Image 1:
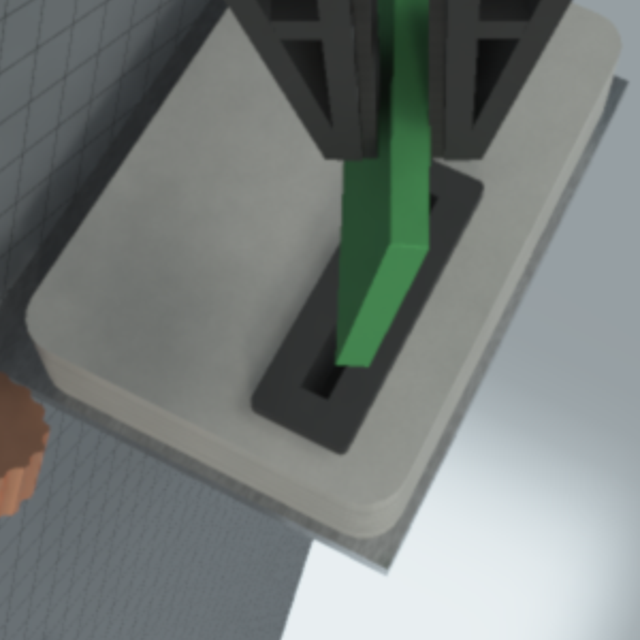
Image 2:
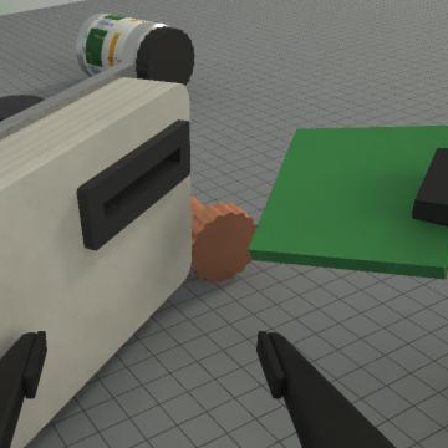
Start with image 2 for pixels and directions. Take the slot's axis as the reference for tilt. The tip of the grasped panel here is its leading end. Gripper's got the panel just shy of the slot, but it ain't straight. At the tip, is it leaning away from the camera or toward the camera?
Away
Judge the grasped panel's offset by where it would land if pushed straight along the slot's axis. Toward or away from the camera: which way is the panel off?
Away from the camera
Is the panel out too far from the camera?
Yes
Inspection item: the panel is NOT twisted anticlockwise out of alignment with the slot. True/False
False
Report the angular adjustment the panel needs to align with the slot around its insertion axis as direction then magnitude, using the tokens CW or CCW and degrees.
CW 26
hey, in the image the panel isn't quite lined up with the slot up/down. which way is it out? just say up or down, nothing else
up
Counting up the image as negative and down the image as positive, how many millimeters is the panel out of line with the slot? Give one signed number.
-4 mm
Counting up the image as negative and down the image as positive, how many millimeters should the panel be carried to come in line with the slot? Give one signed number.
+4 mm
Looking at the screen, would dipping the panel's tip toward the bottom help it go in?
No
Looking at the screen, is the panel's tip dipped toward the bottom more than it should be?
Yes
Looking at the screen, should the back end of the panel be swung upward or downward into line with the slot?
downward
